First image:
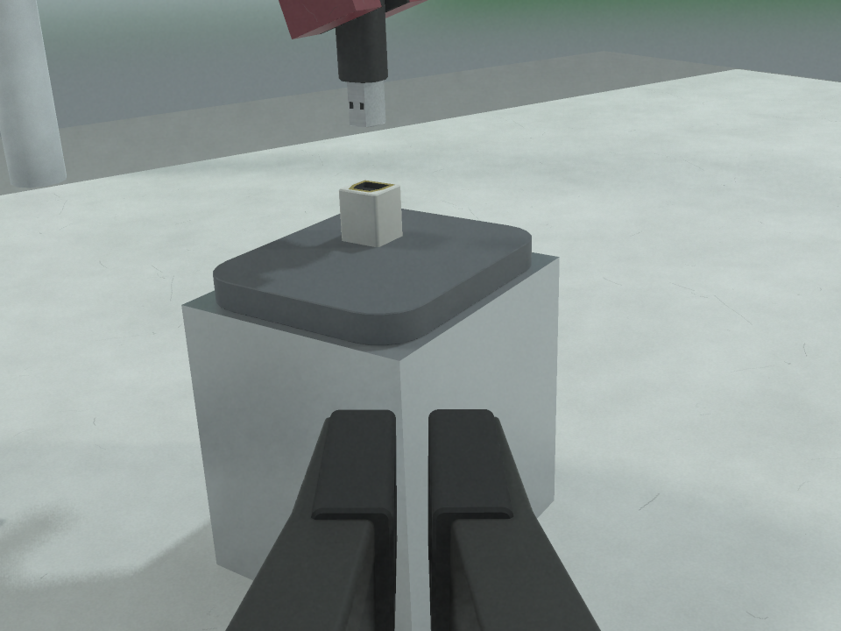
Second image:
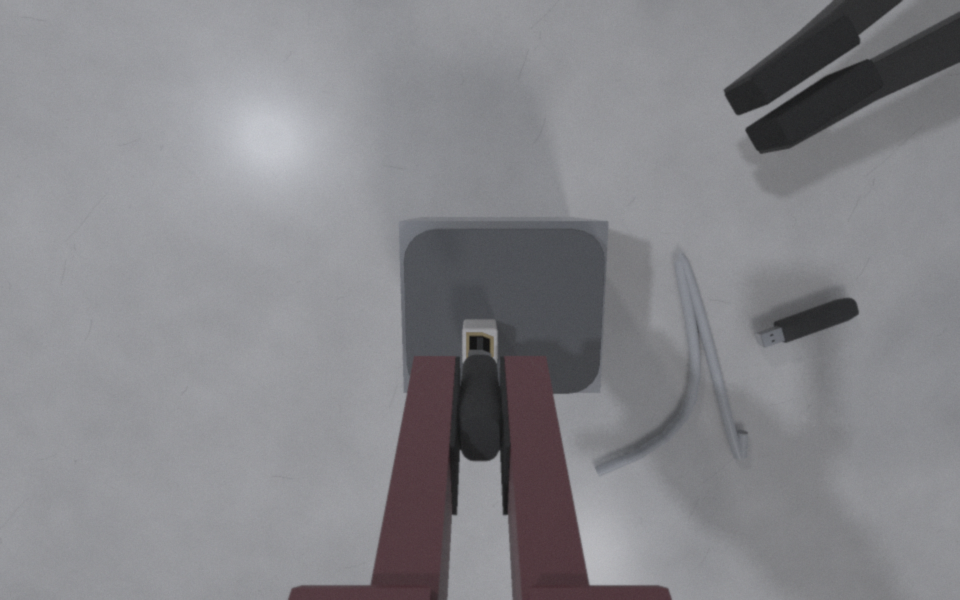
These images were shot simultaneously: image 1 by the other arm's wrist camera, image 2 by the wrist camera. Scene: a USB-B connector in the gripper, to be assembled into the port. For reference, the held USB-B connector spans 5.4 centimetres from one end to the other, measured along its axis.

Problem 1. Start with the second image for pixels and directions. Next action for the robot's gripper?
It's lined up and straight, so guide it straight in.
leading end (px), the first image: (366, 124)
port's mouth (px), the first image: (369, 186)
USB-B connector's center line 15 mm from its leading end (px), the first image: (362, 68)
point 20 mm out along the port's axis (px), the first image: (365, 114)
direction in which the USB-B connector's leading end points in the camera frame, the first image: [0.04, 0.92, 0.38]
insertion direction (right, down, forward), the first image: [0.03, 0.92, 0.38]
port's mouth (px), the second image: (479, 346)
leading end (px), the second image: (479, 361)
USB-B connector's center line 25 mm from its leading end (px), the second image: (479, 390)
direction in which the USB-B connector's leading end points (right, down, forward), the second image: [0.00, -0.19, 0.98]
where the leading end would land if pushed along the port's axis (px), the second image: (479, 346)
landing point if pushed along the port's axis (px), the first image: (369, 186)
